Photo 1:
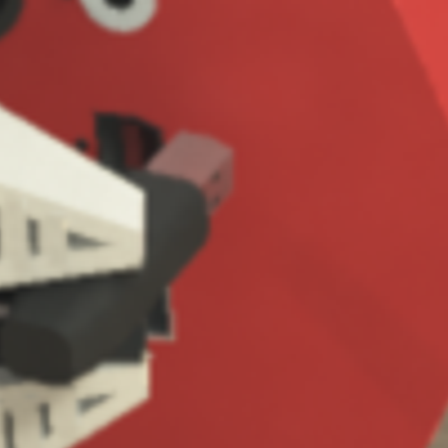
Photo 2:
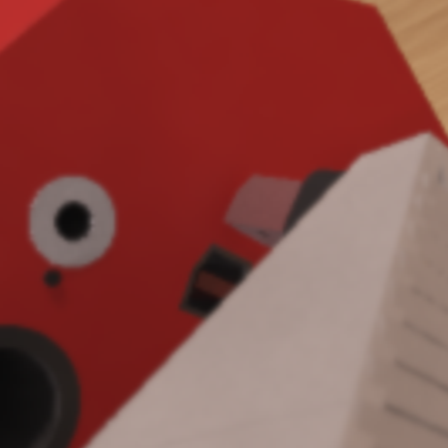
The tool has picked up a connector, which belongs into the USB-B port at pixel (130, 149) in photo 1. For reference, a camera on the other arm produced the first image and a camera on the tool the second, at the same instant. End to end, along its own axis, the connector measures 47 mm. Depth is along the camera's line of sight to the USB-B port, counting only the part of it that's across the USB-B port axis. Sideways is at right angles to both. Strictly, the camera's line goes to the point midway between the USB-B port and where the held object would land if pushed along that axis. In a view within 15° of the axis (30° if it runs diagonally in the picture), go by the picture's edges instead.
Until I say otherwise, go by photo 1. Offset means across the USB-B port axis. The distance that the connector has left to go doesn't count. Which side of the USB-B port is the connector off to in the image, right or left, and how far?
Right, 9 mm
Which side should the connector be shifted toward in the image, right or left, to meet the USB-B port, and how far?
Left, 9 mm
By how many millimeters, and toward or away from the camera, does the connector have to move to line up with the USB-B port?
6 mm away from the camera.
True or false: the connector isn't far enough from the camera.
True
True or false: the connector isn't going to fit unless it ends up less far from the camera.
False
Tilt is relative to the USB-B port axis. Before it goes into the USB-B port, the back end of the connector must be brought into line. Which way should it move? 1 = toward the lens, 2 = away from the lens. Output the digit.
1
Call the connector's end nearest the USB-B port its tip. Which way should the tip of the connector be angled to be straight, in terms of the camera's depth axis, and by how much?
Away from the camera, 3°
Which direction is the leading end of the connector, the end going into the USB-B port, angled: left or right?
right
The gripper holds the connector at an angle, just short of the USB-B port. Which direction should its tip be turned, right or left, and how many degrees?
Left, 5 degrees
